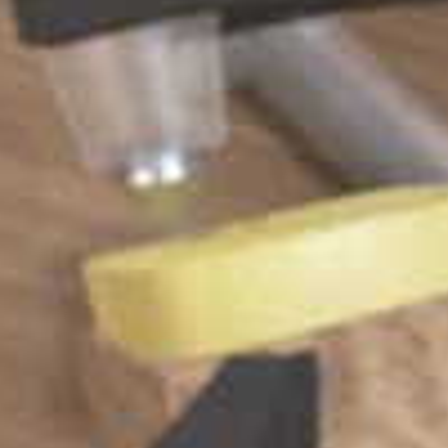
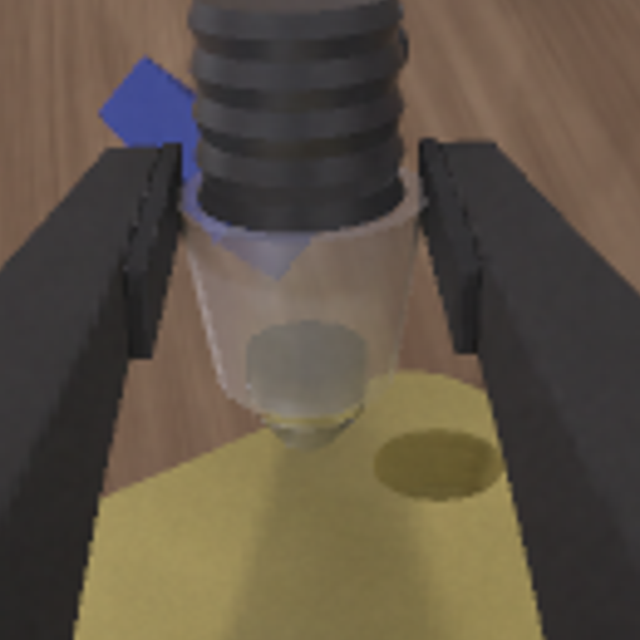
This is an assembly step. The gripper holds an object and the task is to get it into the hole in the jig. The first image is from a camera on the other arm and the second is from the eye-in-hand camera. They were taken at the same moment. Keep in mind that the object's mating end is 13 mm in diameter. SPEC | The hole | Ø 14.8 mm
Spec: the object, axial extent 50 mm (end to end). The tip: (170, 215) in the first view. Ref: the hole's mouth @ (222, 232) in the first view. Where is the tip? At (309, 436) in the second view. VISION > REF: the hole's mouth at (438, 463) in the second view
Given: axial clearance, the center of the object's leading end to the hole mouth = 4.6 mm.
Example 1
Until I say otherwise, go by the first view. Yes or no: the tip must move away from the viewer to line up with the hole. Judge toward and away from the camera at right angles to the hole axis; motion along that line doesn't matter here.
Yes

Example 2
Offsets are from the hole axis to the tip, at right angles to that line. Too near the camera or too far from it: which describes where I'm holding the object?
Too near the camera.

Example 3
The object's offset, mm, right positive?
-6.6 mm

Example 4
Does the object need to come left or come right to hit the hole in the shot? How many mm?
Right, 6.6 mm
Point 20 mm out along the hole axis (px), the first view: (192, 101)
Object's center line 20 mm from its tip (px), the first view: (138, 75)
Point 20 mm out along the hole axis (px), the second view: (441, 307)
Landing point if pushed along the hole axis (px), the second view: (310, 469)
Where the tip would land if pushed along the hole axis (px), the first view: (178, 247)

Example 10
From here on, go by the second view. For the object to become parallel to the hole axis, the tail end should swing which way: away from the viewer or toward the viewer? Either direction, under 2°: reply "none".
none
